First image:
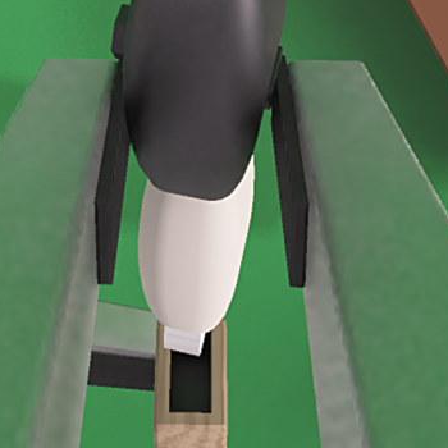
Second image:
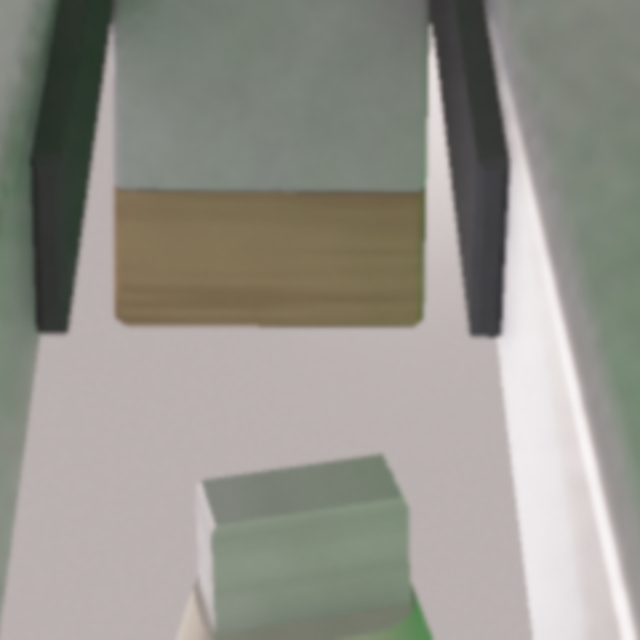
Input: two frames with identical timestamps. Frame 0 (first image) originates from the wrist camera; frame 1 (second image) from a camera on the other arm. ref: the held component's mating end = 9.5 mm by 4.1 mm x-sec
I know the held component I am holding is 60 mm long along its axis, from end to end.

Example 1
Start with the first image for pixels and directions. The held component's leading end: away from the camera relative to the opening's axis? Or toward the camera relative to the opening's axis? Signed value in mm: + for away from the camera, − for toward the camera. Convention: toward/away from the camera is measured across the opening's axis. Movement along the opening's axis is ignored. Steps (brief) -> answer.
The first image: tip at (190, 316), opening at (190, 370)
The second image: tip at (300, 488), opening at (269, 288)
Let g be the gap along the axis, d the offset away from the first image's camera, and s the offset to the right in the first image
s ≈ 0.0 mm
In the first image it looks 5.8 mm out along the axis: 0.43 g + 0.9 d = 5.8
In the second image it looks 9.2 mm out along the axis: 0.9 g + 0.01 d - 0.43 s = 9.2
Solving: g = 10.2 mm, d = 1.6 mm
Final answer: 1.6
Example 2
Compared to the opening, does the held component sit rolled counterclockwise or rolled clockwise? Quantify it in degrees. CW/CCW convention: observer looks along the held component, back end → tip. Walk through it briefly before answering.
Across its tip, its midline runs from (174, 312) to (207, 320)
Matched to the opening, that would run from (173, 315) to (207, 316)
So it's rolled about 12° clockwise
Final answer: Clockwise, 12 deg
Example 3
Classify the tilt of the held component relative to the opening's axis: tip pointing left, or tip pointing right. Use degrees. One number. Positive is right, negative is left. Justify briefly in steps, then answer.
Tip at (190, 316)
50 mm back along its center line: (210, 0)
If it were straight, that would be at (188, 18)
The difference has a component of 22.2 px right
At about 12.03 px/mm, that's 22.2 / 12.03 = 1.8 mm
Its back end leans asin(1.8 / 50) = 2° that way, so its tip points left
Final answer: -2
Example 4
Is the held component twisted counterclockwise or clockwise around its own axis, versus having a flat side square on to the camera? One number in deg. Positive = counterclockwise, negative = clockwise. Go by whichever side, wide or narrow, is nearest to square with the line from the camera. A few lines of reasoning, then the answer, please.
Across its tip, its midline runs from (174, 312) to (207, 320)
Square to the camera, that would run from (173, 315) to (207, 317)
So it's rolled about 9° clockwise
Final answer: -9
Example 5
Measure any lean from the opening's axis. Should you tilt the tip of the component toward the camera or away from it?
away
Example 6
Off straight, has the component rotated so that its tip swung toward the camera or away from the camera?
Toward the camera
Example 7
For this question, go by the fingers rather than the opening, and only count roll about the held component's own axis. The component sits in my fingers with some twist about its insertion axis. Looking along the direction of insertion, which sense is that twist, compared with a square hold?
Clockwise
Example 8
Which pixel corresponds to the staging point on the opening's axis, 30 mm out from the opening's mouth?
(189, 233)
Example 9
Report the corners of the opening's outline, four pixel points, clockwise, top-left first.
(170, 329), (211, 329), (212, 413), (168, 412)
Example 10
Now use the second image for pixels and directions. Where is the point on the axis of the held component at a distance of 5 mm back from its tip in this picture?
(304, 582)
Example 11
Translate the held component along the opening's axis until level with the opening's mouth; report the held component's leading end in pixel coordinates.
(302, 289)
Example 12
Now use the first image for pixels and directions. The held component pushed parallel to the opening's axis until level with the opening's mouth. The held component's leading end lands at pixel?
(190, 357)
